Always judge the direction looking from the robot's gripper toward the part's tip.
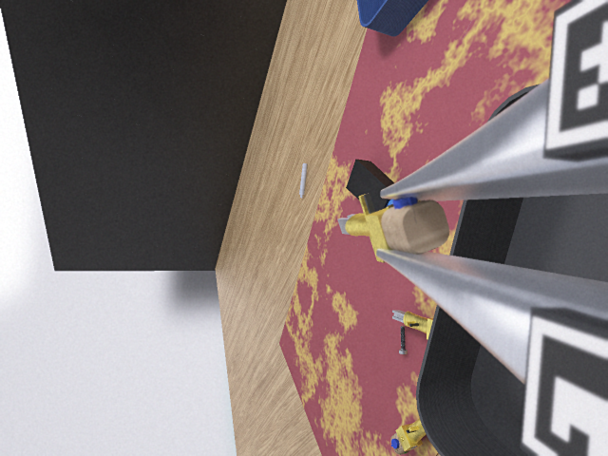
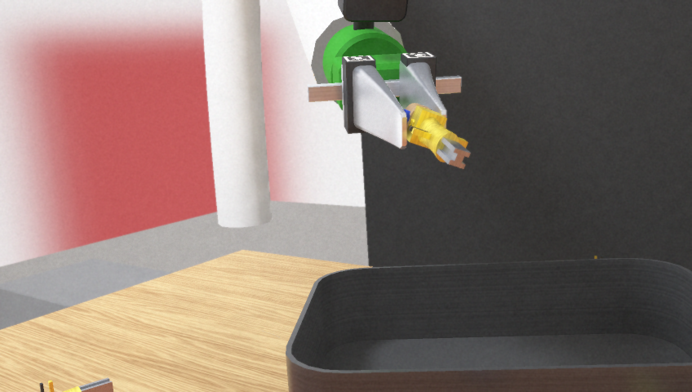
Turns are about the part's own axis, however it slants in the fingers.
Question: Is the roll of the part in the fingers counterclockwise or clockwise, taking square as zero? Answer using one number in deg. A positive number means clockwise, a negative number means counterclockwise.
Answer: -22
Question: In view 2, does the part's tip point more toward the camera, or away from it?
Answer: toward
